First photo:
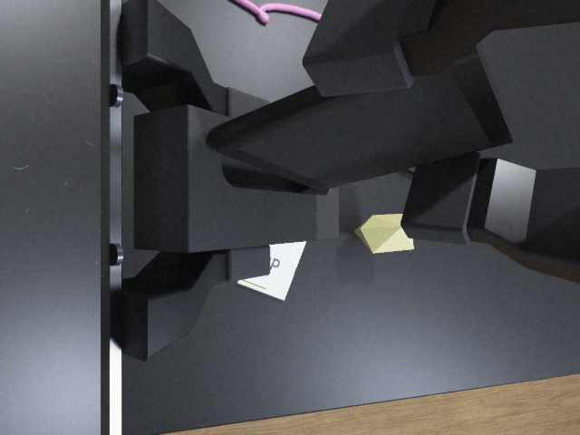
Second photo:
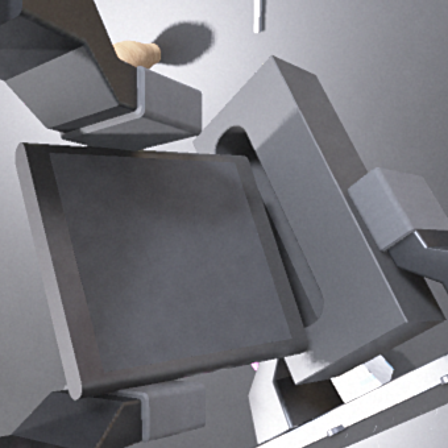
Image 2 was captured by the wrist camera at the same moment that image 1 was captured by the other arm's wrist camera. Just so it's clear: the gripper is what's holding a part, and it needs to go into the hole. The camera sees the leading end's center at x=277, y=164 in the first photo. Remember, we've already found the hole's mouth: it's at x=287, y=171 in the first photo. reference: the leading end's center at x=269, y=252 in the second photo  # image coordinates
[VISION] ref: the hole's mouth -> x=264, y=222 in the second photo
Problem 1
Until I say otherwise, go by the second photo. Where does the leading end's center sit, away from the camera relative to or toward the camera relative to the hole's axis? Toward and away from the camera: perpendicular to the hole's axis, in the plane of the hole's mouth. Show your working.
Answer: The second photo: leading end at x=269, y=252, hole at x=264, y=222
The first photo: leading end at x=277, y=164, hole at x=287, y=171
Let g be the gap along the axis, d the offset away from the second photo's camera, and s the offset downward in the second photo
s ≈ 7.6 mm
In the second photo it looks -2.3 mm out along the axis: 0.65 g + 0.76 d - 0.03 s = -2.3
In the first photo it looks -2.3 mm across the axis (down is positive): -0.7 d - 0.72 s = -2.3
Solving: g = 2.1 mm, d = -4.5 mm
Answer: Toward

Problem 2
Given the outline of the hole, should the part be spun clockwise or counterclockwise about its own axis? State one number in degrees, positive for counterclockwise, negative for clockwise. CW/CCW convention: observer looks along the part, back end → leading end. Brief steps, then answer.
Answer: Across its leading end, its midline runs from x=238, y=159 to x=301, y=352
Matched to the hole, that would run from x=231, y=167 to x=311, y=347
So it's rolled about 8° clockwise
Answer: 8

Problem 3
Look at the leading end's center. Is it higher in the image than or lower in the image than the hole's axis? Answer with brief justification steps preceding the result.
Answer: Leading end at x=269, y=252, hole at x=264, y=222
Gap along the axis ≈ 2.1 mm
Pushed straight in, it lands at x=274, y=252
Its miss has a component of 29.0 px down in the image
Scale that way ≈ 3.84 px/mm
Offset = 29.0 / 3.84 = 7.6 mm
Answer: Lower

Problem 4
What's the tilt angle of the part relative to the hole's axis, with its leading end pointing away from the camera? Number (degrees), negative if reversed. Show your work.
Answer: Leading end at x=269, y=252
50 mm back along its center line: x=90, y=263
If it were straight, that would be at x=109, y=239
The difference has a component of 20.7 px away from the camera
At about 2.84 px/mm, that's 20.7 / 2.84 = 7.3 mm
Its back end leans asin(7.3 / 50) = 8° that way, so its leading end points toward the camera
Answer: -8

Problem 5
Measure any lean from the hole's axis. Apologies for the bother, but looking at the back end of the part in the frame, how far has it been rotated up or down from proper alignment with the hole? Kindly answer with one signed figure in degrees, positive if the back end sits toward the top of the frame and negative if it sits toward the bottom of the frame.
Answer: -6°

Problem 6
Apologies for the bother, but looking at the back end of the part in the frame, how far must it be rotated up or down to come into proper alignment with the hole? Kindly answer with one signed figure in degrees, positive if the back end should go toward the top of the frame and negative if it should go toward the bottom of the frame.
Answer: +6°

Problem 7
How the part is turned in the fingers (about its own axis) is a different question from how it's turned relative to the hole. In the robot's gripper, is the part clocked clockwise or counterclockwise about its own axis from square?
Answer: Counterclockwise
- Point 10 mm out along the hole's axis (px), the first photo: x=315, y=169
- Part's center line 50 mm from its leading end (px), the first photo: x=451, y=109
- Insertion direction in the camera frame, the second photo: [0.70, -0.02, 0.71]
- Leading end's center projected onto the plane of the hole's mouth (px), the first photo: x=271, y=164

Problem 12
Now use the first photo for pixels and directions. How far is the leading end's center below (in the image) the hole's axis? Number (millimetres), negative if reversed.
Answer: -2.3

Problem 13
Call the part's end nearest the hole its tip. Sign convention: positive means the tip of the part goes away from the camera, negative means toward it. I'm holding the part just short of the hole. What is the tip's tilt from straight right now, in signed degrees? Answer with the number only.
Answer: -2
